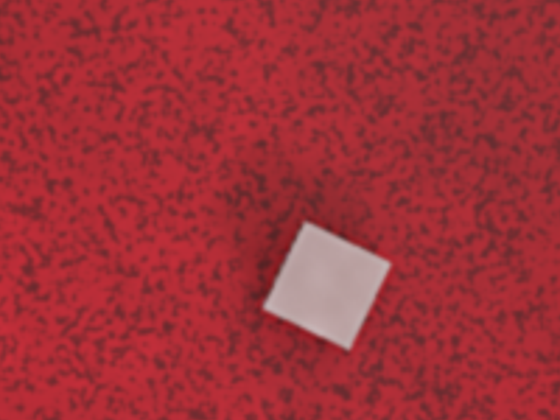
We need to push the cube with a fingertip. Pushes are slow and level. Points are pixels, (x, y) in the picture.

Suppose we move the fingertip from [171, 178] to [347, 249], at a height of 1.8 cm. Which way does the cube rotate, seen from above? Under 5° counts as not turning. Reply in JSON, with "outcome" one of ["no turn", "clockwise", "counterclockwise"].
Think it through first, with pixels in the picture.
In the picture, it goes mostly right.
The center of mass is at [323, 285].
The push's line passes above the center of mass.
Pushing right, above the center of mass, turns it clockwise.
Answer: {"outcome": "clockwise"}
